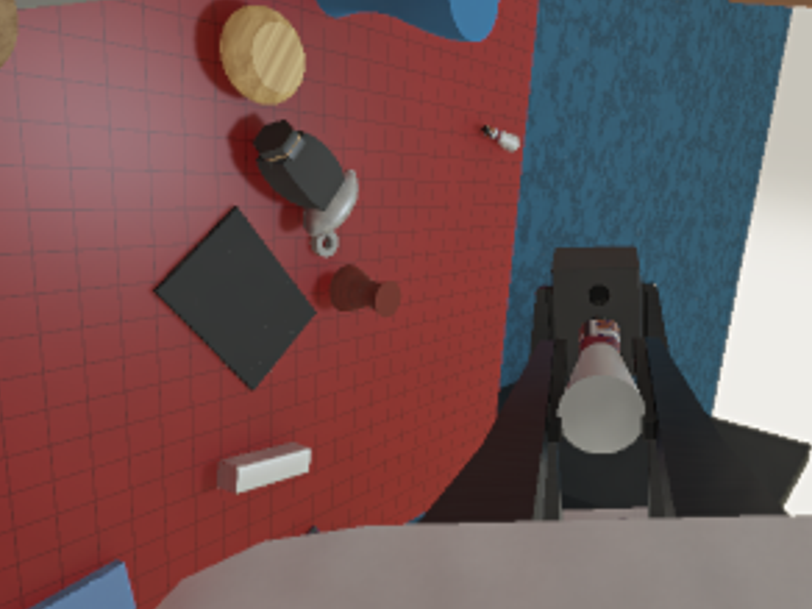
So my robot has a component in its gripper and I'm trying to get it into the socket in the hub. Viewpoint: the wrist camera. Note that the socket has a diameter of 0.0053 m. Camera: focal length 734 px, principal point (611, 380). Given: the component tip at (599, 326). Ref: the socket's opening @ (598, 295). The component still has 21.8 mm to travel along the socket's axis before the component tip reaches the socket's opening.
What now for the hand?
It's lined up and straight, so slide it straight in.
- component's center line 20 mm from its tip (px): (600, 362)
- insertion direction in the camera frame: [-0.02, -0.41, 0.91]
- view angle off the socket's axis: 17°
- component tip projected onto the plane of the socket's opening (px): (598, 295)
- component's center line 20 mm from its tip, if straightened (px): (599, 362)
